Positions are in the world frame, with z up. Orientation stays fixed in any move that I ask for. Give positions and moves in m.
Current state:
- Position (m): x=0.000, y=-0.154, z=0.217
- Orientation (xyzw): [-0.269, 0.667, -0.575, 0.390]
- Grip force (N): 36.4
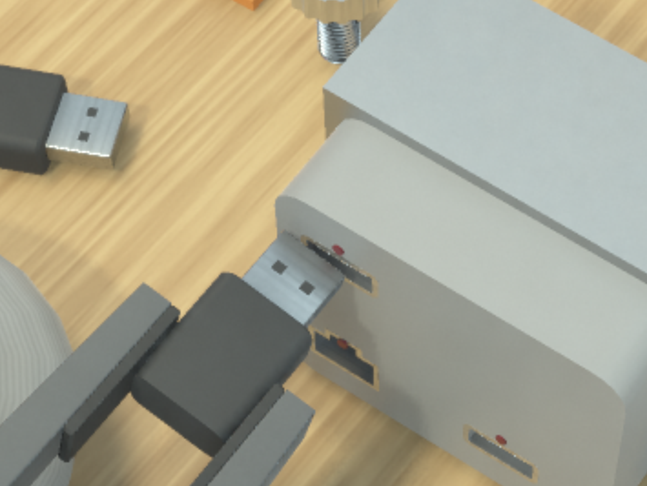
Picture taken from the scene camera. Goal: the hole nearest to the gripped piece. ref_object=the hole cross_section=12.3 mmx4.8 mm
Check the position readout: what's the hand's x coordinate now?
0.000 m
